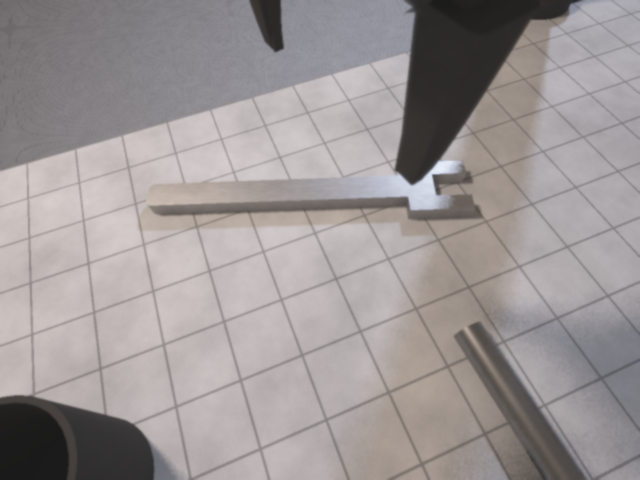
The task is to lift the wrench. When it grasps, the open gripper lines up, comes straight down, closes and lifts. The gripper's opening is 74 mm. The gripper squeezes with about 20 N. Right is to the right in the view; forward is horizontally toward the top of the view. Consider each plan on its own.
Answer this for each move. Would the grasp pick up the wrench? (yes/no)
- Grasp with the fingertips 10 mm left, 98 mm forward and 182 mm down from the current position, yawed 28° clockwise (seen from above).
yes
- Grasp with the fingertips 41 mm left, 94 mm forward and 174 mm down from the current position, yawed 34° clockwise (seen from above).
no
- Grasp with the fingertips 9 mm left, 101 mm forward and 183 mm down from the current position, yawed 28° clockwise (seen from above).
yes
